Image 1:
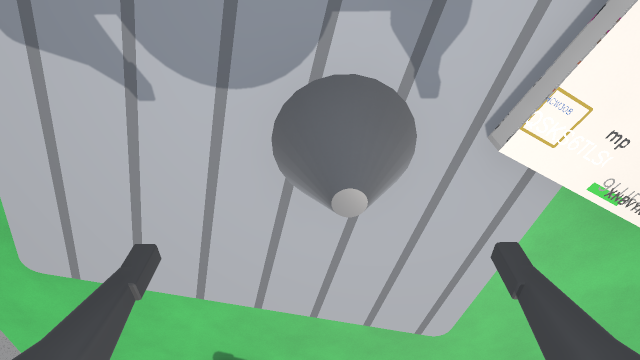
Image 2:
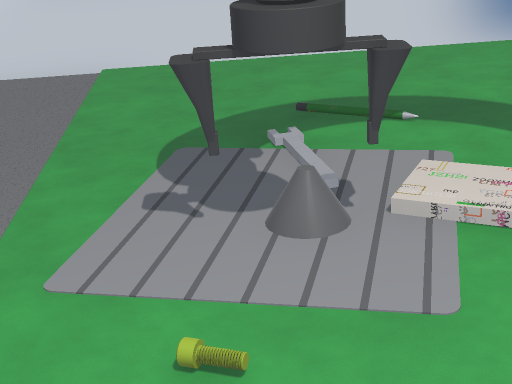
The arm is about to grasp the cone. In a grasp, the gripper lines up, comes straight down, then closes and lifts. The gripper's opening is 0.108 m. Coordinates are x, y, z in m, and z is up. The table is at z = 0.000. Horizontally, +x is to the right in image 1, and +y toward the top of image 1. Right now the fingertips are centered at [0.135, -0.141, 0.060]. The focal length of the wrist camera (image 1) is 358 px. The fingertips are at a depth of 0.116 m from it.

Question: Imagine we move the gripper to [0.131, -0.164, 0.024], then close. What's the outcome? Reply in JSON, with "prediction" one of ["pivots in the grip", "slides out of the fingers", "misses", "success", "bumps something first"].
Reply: {"prediction": "misses"}
